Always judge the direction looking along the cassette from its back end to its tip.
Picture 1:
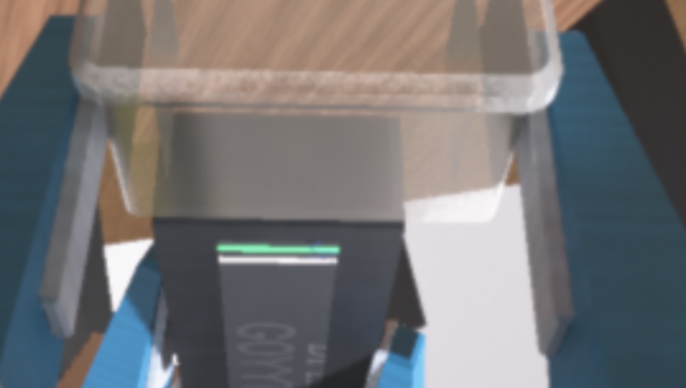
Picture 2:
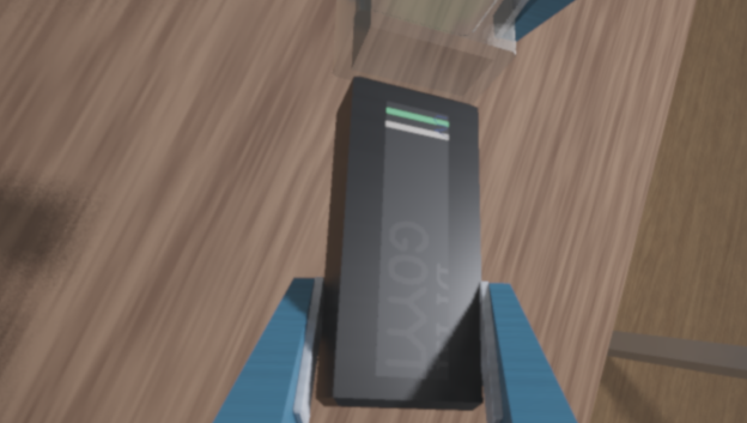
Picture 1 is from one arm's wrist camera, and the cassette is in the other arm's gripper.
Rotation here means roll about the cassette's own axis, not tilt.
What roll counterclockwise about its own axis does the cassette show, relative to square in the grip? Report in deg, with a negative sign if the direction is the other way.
-21
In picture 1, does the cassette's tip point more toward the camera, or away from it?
toward
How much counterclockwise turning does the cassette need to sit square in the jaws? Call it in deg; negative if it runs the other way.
21
